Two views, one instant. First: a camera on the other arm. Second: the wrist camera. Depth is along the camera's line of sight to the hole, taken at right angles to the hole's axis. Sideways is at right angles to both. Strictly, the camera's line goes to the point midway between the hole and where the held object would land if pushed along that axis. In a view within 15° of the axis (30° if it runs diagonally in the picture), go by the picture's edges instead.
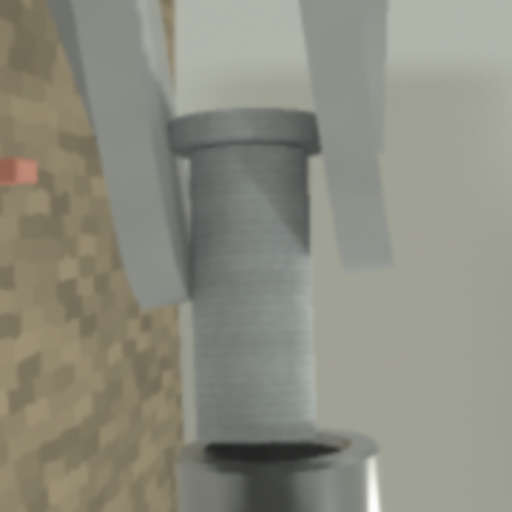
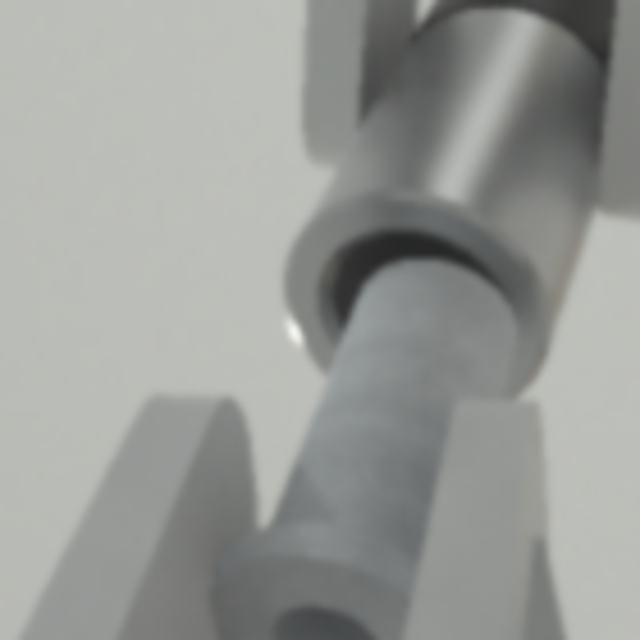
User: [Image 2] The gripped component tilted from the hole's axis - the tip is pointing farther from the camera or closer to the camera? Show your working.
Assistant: If it were straight, the gripped component would be seen about 37° from end-on
It's seen about 43° from end-on
Its back end leans 43 - 37 = 6° farther from the camera, so its tip points closer to the camera
Answer: Closer

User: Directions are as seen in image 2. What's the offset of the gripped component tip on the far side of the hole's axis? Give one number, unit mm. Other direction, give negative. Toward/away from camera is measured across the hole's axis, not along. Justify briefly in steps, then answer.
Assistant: Image 2: tip at [437, 323], hole at [413, 314]
Image 1: tip at [256, 437], hole at [277, 446]
Let g be the gap along the axis, d the offset away from image 2's camera, and s the offset to the right in image 2
s ≈ 1.3 mm
In image 2 it looks -0.1 mm out along the axis: 0.6 g + 0.8 d - 0.01 s = -0.1
In image 1 it looks 0.7 mm out along the axis: 0.98 g + 0.17 d + 0.09 s = 0.7
Solving: g = 0.7 mm, d = -0.6 mm
Answer: -0.6

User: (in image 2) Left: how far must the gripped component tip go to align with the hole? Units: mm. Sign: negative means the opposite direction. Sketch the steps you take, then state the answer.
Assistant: Tip at [437, 323], hole at [413, 314]
Gap along the axis ≈ 0.7 mm
Pushed straight in, it lands at [440, 316]
Its miss has a component of 25.0 px right
Scale that way ≈ 19.0 px/mm
Offset = 25.0 / 19.0 = 1.3 mm
Answer: 1.3
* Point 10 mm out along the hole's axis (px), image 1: [271, 305]
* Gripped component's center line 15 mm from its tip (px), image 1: [250, 226]
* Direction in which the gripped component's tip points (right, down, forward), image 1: [0.03, 1.00, 0.02]
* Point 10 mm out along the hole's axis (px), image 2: [364, 424]
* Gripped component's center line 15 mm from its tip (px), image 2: [366, 526]
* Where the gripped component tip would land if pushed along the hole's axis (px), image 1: [257, 446]
